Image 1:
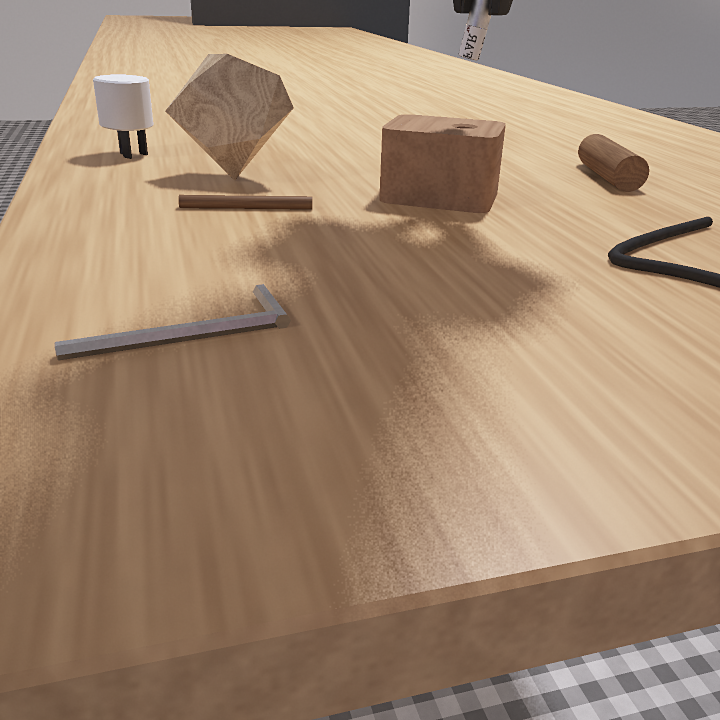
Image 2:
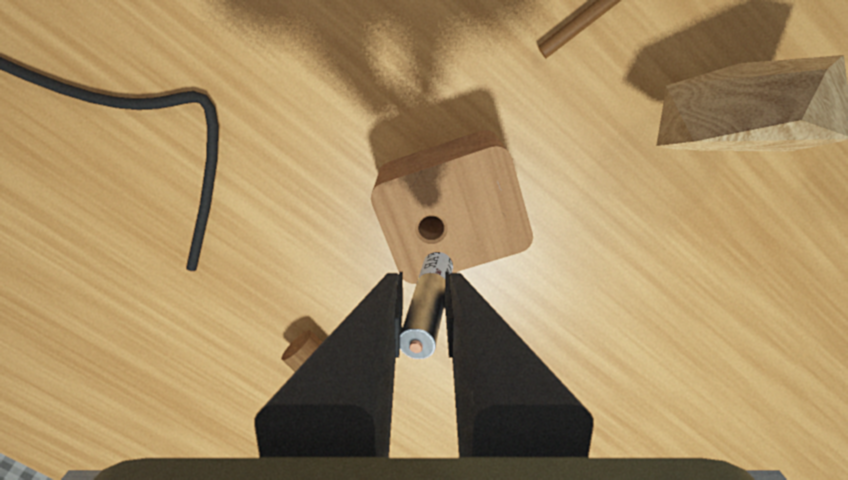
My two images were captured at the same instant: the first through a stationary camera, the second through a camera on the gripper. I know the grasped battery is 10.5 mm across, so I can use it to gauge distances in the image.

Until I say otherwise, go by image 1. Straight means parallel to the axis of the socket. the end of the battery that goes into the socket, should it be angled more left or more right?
right

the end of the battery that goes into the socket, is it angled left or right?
left

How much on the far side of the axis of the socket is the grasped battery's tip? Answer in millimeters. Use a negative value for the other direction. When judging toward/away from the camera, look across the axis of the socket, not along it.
+1.8
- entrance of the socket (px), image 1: (464, 126)
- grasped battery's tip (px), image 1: (468, 57)
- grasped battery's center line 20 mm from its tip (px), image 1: (480, 14)
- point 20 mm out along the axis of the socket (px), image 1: (468, 84)
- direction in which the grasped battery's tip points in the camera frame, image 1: [-0.21, 0.85, 0.48]
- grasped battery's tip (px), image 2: (438, 264)
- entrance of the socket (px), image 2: (431, 229)
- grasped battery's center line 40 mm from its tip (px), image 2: (418, 336)
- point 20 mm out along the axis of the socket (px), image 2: (432, 248)
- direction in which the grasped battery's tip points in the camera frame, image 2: [0.16, -0.46, 0.87]
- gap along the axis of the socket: 32.2 mm
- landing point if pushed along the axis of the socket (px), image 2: (436, 231)
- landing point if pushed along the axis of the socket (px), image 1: (462, 125)
